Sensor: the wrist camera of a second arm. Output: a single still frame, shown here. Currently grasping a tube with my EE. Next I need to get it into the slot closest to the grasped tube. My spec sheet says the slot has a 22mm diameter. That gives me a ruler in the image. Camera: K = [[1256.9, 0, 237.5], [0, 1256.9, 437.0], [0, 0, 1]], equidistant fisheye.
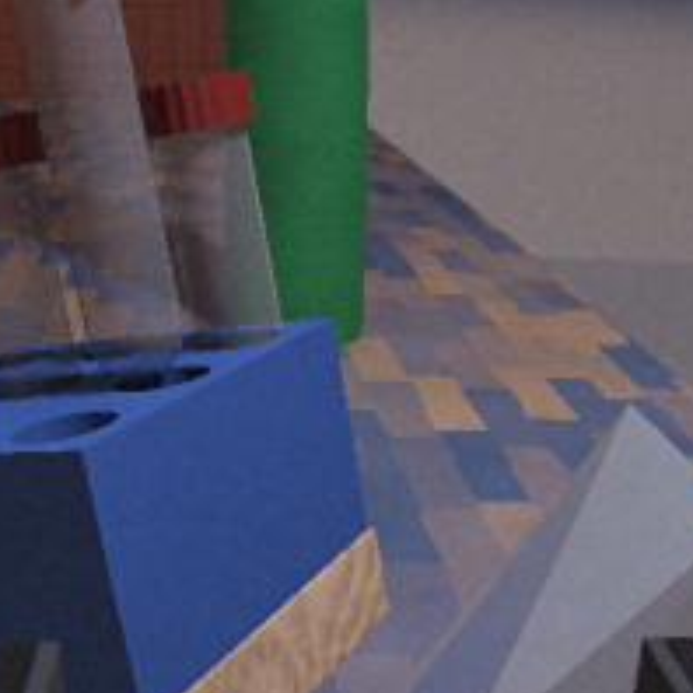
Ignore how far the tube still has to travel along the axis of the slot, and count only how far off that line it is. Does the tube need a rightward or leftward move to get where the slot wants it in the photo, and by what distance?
Rightward, 3.6 mm
